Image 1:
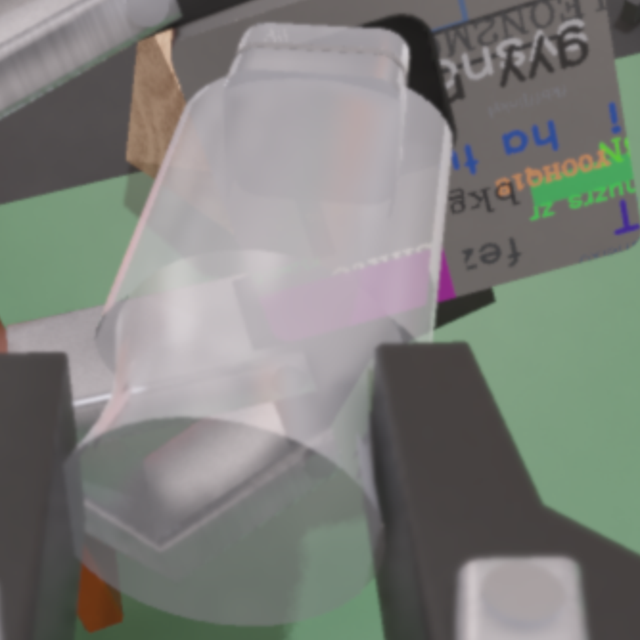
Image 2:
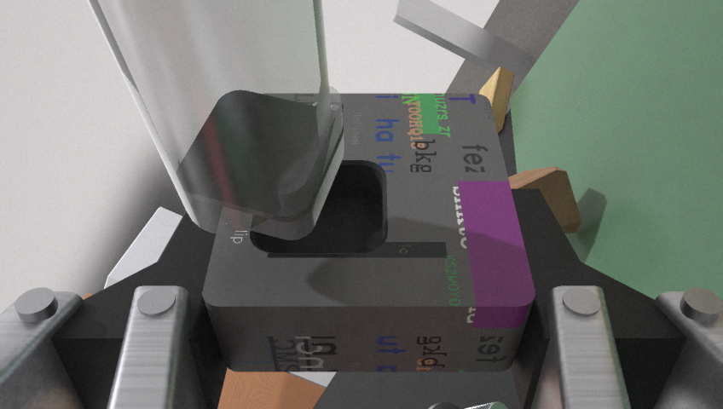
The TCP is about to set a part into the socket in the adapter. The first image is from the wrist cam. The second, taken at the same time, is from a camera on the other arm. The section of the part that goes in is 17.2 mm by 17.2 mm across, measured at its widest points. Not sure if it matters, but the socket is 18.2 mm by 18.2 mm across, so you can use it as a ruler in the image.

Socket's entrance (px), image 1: (361, 109)
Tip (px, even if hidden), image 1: (323, 98)
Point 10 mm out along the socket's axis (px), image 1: (370, 151)
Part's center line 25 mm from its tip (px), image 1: (290, 231)
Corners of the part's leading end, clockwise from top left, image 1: (245, 21), (406, 30), (396, 171), (247, 160)
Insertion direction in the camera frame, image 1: [-0.01, -0.61, 0.79]
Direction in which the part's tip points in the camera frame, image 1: [0.18, -0.65, 0.74]
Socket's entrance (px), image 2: (321, 203)
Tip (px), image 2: (268, 178)
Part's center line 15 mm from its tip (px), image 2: (249, 99)
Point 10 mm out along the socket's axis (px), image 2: (317, 150)
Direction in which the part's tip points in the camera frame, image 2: [0.00, 0.55, 0.84]
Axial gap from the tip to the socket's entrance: 7.8 mm
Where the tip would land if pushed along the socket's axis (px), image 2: (275, 219)
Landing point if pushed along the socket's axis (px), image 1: (318, 67)

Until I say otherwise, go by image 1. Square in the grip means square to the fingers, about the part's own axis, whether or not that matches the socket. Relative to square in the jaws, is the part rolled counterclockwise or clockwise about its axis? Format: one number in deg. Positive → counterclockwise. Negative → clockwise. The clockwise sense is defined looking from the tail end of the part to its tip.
0

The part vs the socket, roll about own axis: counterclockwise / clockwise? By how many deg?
17 degrees clockwise

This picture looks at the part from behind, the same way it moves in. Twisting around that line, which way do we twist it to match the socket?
Counterclockwise.

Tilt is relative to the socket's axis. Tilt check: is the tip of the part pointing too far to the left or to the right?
right

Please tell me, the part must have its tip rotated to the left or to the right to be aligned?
To the left.

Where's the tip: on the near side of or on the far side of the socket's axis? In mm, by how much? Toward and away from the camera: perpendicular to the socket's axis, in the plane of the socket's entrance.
6.0 mm to the near side

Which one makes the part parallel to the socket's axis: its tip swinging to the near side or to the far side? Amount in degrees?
1 degree to the far side

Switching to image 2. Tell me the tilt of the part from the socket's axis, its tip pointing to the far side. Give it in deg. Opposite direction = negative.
11
